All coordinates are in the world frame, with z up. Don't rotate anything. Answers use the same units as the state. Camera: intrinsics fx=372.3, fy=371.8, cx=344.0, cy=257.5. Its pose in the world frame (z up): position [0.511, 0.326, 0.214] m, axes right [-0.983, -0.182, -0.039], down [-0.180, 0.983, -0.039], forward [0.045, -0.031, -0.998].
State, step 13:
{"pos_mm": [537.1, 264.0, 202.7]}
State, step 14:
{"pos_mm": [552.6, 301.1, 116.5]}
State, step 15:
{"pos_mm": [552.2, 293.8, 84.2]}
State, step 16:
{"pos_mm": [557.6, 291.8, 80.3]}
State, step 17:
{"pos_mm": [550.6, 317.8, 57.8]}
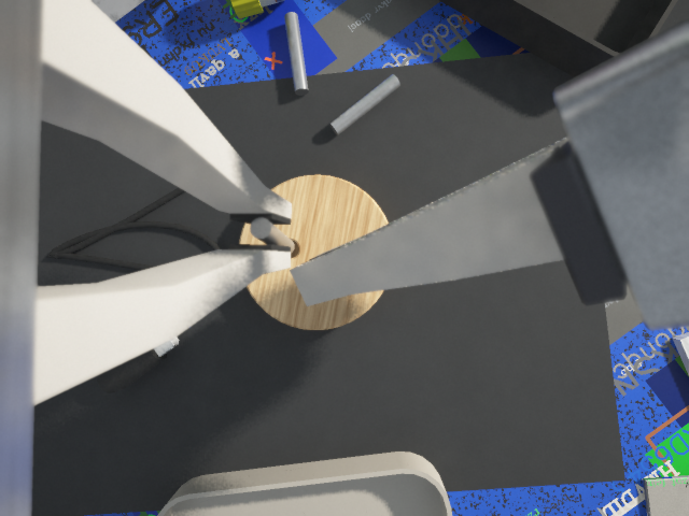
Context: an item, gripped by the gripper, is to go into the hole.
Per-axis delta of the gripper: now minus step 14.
[-2.0, 16.7, -58.7]
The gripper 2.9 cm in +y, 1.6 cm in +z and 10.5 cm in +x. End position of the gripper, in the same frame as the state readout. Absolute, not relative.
[655.6, 346.8, 73.8]
